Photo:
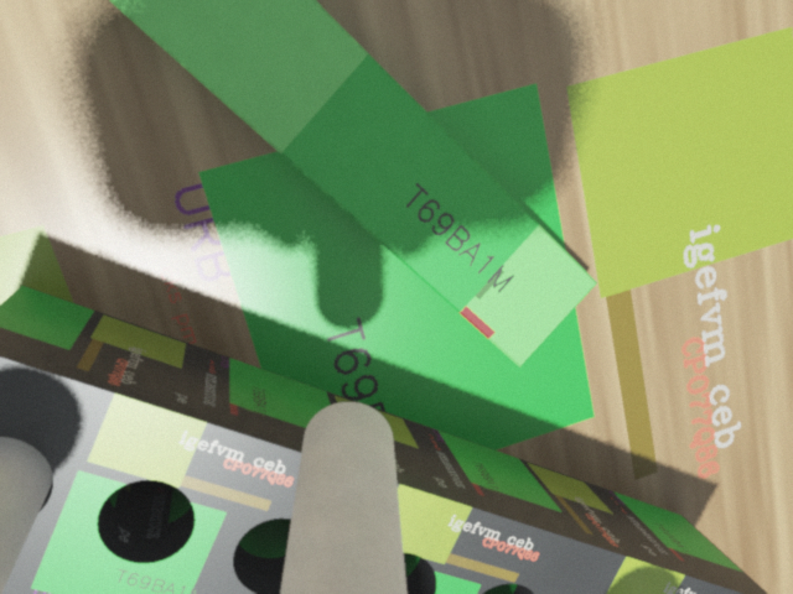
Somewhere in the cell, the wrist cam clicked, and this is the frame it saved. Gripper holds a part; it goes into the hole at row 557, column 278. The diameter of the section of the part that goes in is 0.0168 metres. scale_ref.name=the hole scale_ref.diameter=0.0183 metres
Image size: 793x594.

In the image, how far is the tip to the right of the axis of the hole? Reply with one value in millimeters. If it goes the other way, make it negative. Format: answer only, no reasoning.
+18.1
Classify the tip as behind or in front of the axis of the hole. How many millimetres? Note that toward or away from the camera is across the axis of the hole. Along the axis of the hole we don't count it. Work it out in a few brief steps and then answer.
Tip at (348, 440), hole at (278, 557)
Gap along the axis ≈ 8.6 mm
Pushed straight in, it lands at (341, 421)
Its miss has a component of 116.8 px toward the viewer
Scale that way ≈ 4.39 px/mm
Offset = 116.8 / 4.39 = 26.6 mm
=> 26.6 mm in front
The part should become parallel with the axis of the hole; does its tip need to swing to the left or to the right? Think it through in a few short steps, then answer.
Tip at (348, 440)
30 mm back along its center line: (345, 536)
If it were straight, that would be at (379, 526)
The difference has a component of 34.8 px to the left
At about 6.69 px/mm, that's 34.8 / 6.69 = 5.2 mm
Its back end leans asin(5.2 / 30) = 10° that way, so its tip points to the right
=> left
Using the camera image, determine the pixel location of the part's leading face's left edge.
(309, 446)
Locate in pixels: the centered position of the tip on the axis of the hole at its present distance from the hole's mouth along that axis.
(281, 583)
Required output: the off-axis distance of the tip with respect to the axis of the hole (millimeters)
32.2
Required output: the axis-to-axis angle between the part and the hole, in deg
10
